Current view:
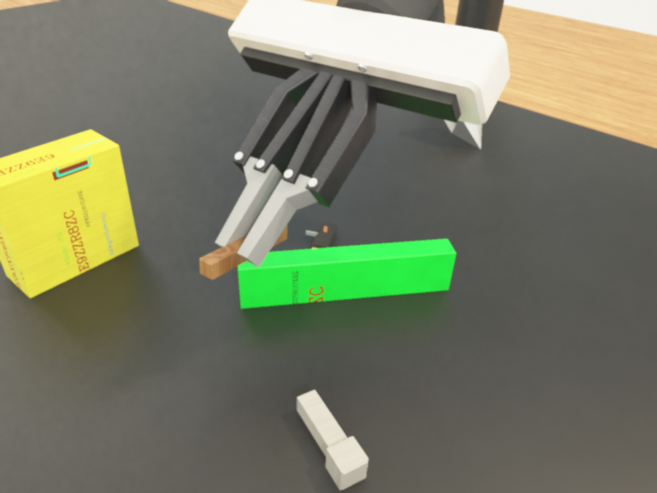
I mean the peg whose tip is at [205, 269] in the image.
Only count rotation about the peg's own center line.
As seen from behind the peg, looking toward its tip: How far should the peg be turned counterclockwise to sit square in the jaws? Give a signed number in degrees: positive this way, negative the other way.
0
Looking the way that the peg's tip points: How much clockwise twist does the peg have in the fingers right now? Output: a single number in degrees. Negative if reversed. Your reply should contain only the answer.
0
